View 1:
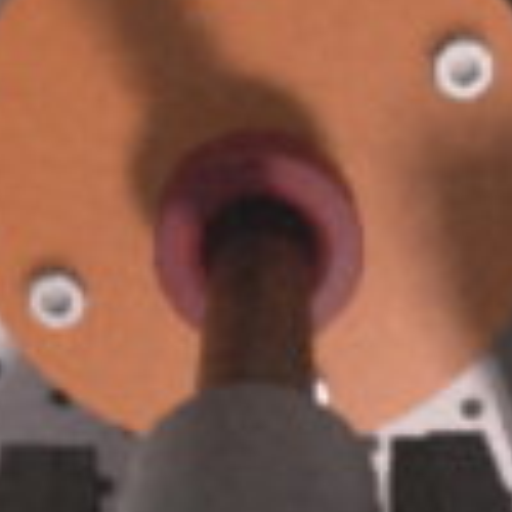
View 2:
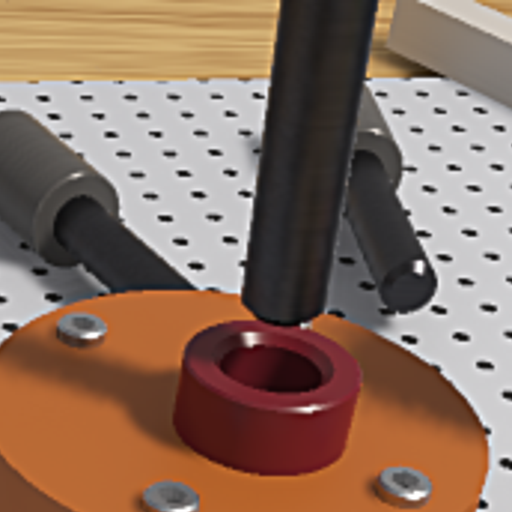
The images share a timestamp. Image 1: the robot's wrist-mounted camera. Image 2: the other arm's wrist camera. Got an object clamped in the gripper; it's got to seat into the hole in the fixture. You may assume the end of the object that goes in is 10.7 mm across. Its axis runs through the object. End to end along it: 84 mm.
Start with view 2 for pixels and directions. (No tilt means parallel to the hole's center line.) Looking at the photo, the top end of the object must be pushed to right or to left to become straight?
right
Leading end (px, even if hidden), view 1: (259, 275)
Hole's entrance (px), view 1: (259, 254)
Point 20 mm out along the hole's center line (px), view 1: (264, 326)
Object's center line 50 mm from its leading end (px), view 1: (253, 488)
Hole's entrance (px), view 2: (273, 361)
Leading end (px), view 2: (281, 312)
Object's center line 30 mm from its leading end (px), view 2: (319, 67)
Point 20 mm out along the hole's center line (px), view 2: (304, 211)
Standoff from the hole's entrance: 6.8 mm
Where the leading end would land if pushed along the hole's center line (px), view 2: (271, 361)
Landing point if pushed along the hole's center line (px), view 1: (258, 253)
